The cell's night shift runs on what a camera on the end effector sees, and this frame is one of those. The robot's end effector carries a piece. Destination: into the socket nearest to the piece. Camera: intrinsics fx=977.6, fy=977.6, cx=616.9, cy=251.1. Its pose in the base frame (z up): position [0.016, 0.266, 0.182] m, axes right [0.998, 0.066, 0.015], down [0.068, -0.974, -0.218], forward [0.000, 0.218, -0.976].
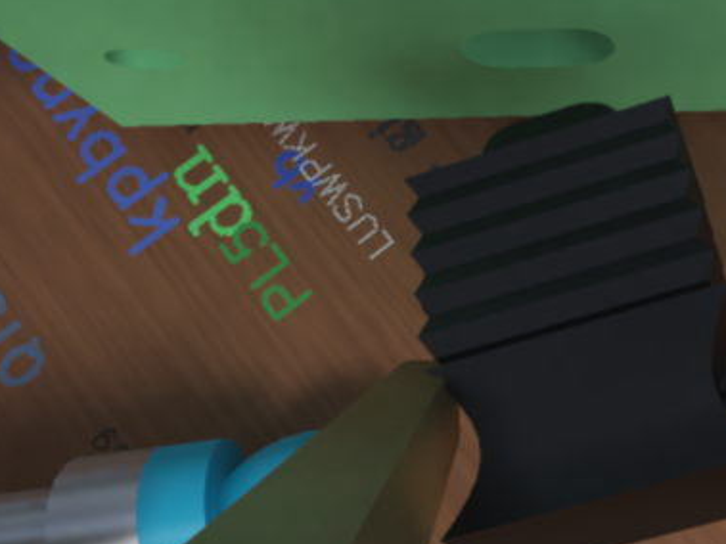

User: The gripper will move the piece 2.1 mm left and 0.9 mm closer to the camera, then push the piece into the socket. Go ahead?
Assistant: Not yet. Tilt the piece's tail end 7.6° left and 19.7° farther from the camera, pivoting on its tip. Roll it 13.2° clockwise, as seen from its tail end. Then make that move, and push it straight in.
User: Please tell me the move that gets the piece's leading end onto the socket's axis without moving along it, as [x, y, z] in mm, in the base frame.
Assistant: [-2.1, -0.2, 1.0]
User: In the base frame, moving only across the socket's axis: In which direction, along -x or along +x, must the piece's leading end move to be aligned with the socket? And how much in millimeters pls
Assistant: 2.1 mm -x
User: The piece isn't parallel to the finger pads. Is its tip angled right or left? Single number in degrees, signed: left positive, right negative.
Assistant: 8.5
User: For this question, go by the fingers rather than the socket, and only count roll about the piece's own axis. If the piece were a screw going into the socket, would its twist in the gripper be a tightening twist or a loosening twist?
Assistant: It would be a loosening twist of 14.7 degrees.
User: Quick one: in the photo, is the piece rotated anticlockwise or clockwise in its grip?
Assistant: It's rotated anticlockwise in its grip.
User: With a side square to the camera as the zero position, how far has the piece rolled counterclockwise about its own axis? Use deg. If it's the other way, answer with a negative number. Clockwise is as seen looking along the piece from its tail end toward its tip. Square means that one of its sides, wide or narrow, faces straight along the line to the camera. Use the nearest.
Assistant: 10.8
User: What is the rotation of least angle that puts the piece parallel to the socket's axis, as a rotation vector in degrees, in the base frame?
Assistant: [19, 2, -9]
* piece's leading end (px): (553,138)
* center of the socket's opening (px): (538,49)
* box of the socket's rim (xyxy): [461, 28, 614, 67]
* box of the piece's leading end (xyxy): [485, 102, 621, 171]
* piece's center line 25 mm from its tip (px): (579,273)
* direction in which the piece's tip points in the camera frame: [-0.18, -0.83, 0.52]
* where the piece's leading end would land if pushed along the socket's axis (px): (551,51)
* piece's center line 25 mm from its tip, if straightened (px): (556,295)
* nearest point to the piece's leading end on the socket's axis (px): (539,136)
